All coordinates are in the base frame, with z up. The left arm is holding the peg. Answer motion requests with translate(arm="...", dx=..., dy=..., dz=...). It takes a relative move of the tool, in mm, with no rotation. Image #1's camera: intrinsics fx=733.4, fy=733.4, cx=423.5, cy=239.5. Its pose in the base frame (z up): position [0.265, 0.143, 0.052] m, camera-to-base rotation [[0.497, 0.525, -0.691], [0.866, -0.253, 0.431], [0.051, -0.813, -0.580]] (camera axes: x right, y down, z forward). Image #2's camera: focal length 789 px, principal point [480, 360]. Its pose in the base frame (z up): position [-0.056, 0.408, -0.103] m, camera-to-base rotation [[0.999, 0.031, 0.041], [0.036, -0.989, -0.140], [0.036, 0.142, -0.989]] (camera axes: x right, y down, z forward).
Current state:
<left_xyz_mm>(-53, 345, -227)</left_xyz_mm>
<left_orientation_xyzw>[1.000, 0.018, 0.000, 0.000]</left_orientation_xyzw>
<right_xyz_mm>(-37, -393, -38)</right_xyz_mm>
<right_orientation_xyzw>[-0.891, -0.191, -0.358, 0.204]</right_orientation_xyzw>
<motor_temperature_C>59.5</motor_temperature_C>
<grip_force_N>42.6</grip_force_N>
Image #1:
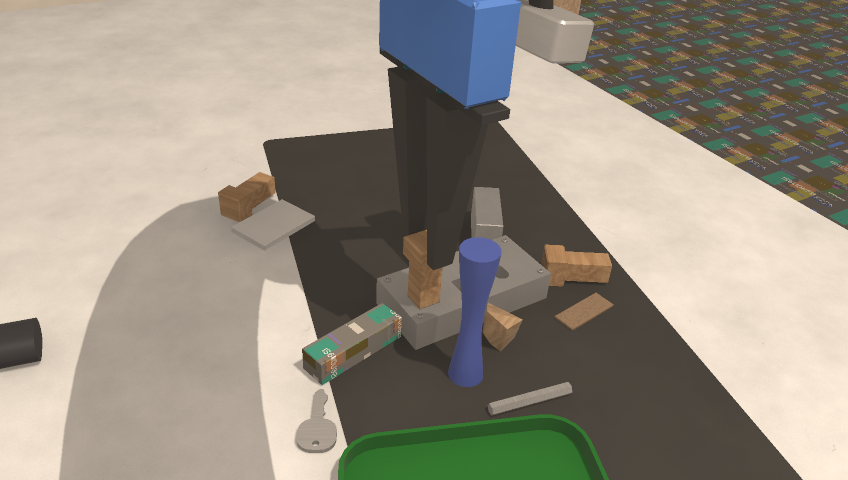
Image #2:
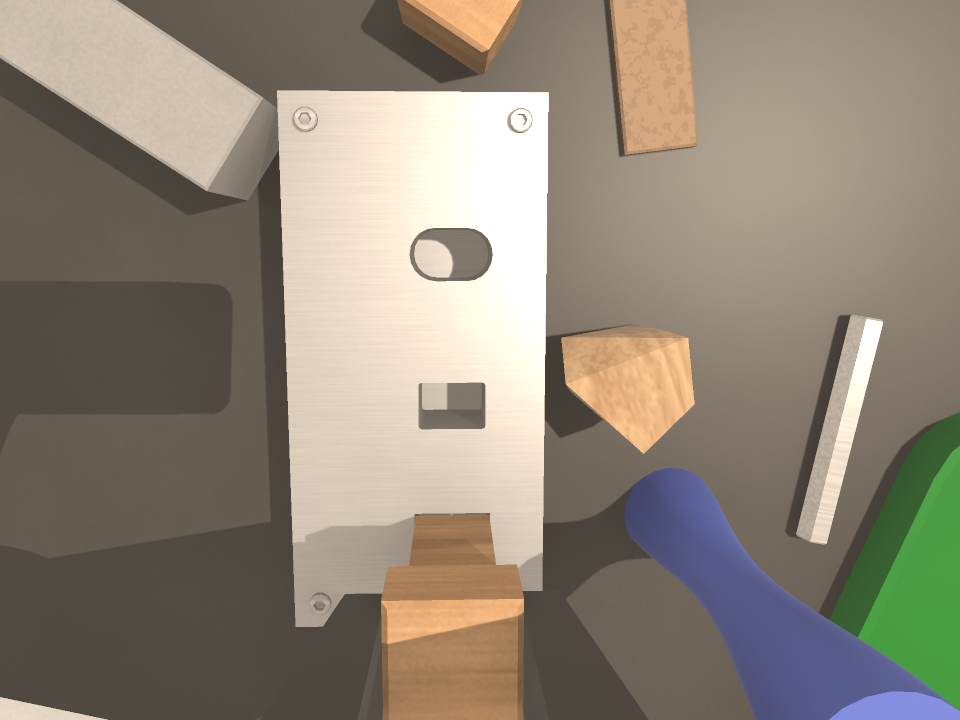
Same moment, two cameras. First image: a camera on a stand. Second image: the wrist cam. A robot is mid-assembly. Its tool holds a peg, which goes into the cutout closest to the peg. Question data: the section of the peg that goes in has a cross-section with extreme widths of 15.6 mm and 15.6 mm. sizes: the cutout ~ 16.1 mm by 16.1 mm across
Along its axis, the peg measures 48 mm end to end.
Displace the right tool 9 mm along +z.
translate(arm="right", dx=0, dy=0, dz=9)
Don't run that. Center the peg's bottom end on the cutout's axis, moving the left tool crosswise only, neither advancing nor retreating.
translate(arm="left", dx=0, dy=0, dz=0)
